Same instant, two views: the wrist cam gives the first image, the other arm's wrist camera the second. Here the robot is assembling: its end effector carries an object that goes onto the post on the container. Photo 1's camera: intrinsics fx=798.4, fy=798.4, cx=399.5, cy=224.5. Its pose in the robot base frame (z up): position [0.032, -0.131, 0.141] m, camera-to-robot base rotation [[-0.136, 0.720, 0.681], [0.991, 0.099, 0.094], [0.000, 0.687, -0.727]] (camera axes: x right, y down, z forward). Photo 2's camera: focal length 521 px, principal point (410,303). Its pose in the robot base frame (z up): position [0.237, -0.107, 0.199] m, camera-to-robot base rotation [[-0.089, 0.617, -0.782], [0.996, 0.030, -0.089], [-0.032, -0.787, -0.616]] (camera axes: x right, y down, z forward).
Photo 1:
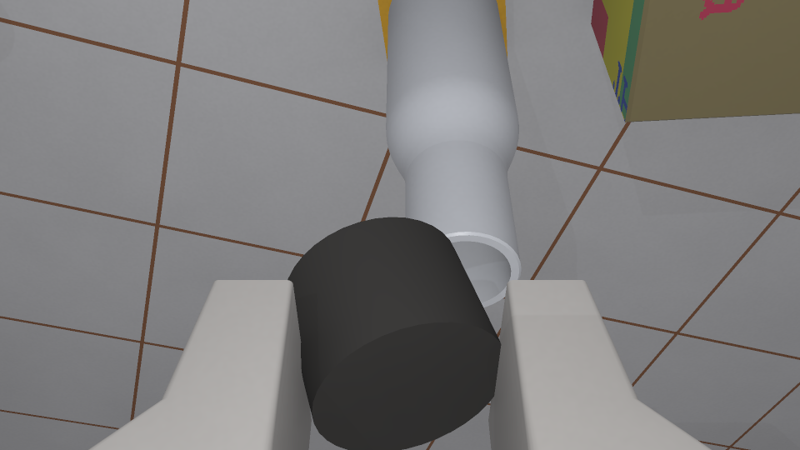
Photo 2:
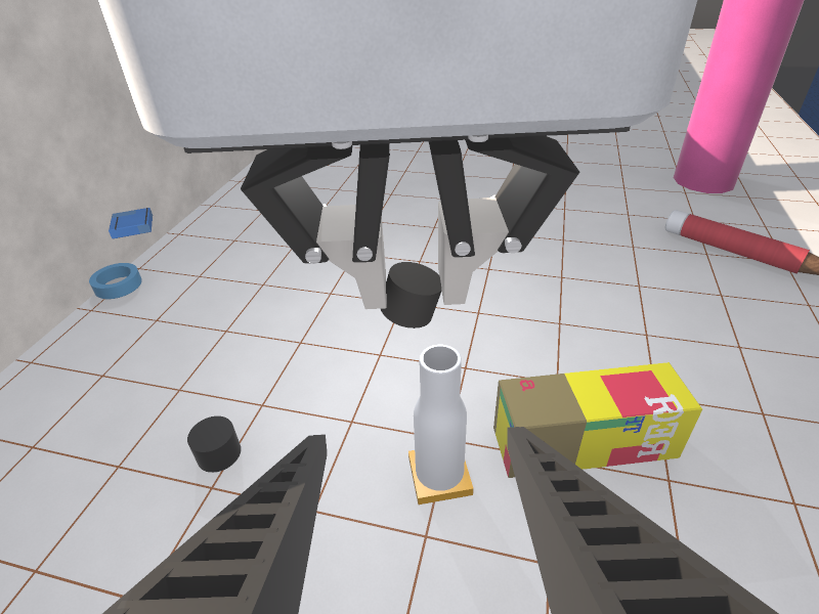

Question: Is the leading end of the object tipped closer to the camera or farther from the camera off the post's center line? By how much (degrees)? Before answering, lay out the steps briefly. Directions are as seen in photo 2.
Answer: Leading end at (406,311)
10 mm back along its center line: (413,288)
If it were straight, that would be at (404,288)
The difference has a component of 0.5 px farther from the camera
At about 1.74 px/mm, that's 0.5 / 1.74 = 0.3 mm
Its rear end leans asin(0.3 / 10) = 2° that way, so its leading end points closer to the camera
So: 2° closer
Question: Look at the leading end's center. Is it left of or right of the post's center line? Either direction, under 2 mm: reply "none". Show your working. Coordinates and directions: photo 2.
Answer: Leading end at (406,311), post at (440,358)
Gap along the axis ≈ 12.4 mm
Pushed straight on, it lands at (407,337)
Its miss has a component of 32.6 px left
Scale that way ≈ 2.79 px/mm
Offset = 32.6 / 2.79 = 11.7 mm
So: left
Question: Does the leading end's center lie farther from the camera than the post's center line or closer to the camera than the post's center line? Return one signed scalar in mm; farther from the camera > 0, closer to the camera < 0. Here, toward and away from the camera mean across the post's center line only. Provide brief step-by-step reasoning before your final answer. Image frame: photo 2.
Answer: Photo 2: leading end at (406,311), post at (440,358)
Photo 1: leading end at (372,283), post at (463,274)
Let g be the gap along the axis, d the offset away from photo 2's camera, and s the offset to the right in photo 2
s ≈ -11.7 mm
In photo 2 it looks 16.4 mm out along the axis: 0.72 g + 0.7 d + 0.03 s = 16.4
In photo 1 it looks 0.2 mm out along the axis: 0.73 g - 0.67 d + 0.11 s = 0.2
Solving: g = 12.3 mm, d = 11.2 mm
So: +11.2
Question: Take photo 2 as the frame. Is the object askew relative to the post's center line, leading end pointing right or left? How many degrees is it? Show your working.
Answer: Leading end at (406,311)
10 mm back along its center line: (413,288)
If it were straight, that would be at (404,288)
The difference has a component of 8.2 px right
At about 2.93 px/mm, that's 8.2 / 2.93 = 2.8 mm
Its rear end leans asin(2.8 / 10) = 16° that way, so its leading end points left
So: 16° left
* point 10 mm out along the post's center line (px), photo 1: (468,336)
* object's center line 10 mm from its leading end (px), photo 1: (398,355)
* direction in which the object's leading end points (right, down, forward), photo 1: [-0.28, -0.65, 0.71]
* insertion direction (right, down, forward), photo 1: [0.00, -0.69, 0.73]
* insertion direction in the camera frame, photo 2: [0.03, 0.79, 0.62]
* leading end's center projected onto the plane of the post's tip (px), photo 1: (374,205)
